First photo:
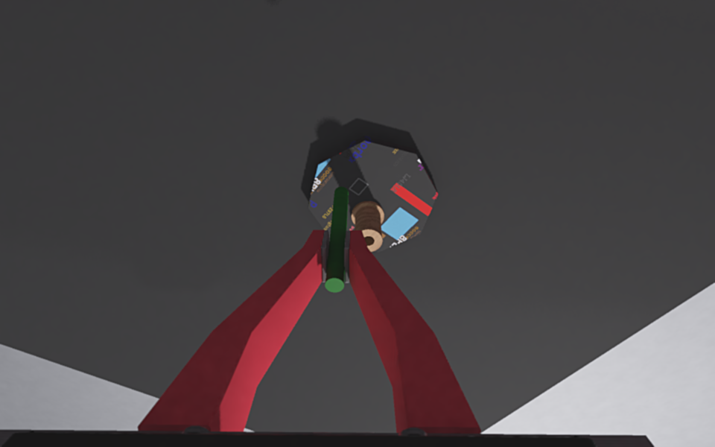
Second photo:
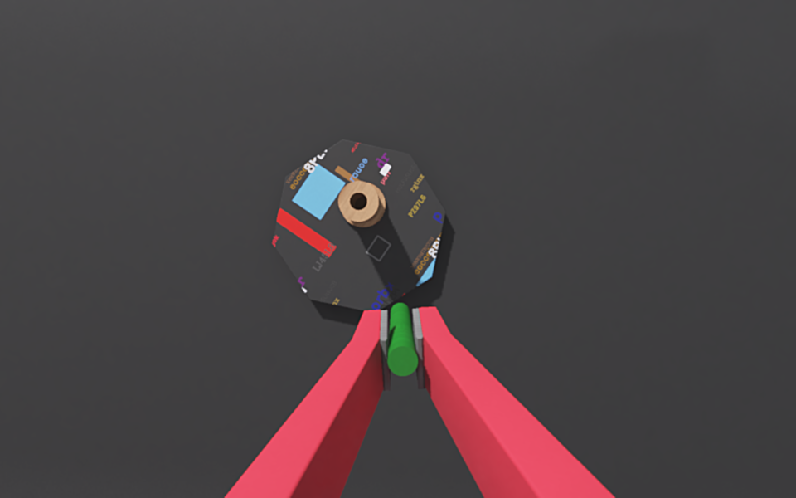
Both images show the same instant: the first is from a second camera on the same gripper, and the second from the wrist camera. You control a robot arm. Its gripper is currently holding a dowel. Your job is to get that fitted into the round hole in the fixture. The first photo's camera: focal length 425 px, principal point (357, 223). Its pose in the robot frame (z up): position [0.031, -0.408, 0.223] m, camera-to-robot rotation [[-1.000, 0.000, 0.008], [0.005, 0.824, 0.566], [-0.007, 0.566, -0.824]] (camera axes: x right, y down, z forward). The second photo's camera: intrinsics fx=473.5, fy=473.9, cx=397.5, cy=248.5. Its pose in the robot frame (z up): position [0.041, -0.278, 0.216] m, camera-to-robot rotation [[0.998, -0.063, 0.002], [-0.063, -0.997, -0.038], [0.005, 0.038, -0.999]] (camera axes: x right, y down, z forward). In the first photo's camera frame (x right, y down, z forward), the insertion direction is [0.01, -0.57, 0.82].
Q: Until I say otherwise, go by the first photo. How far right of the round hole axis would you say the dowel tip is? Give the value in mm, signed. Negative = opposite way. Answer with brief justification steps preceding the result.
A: Leading end at (341, 192), round hole at (368, 241)
Gap along the axis ≈ 16.9 mm
Pushed straight in, it lands at (342, 175)
Its miss has a component of 26.7 px left
Scale that way ≈ 1.89 px/mm
Offset = 26.7 / 1.89 = 14.1 mm
=> -14.1
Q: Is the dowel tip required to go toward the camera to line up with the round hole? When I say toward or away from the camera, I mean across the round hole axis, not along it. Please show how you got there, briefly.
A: Leading end at (341, 192), round hole at (368, 241)
Gap along the axis ≈ 16.9 mm
Pushed straight in, it lands at (342, 175)
Its miss has a component of 64.7 px toward the camera
Scale that way ≈ 1.59 px/mm
Offset = 64.7 / 1.59 = 40.7 mm
=> No
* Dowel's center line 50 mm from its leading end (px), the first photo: (336, 261)
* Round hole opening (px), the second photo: (358, 201)
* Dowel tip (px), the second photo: (400, 312)
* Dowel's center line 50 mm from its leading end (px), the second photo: (402, 346)
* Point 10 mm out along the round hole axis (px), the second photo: (356, 199)
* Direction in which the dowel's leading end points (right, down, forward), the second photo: [0.00, -0.04, 1.00]
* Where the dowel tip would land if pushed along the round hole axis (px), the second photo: (399, 304)
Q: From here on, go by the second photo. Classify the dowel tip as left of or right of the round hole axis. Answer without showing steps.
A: Right
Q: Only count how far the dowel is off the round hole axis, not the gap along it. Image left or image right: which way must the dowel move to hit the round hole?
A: Image left
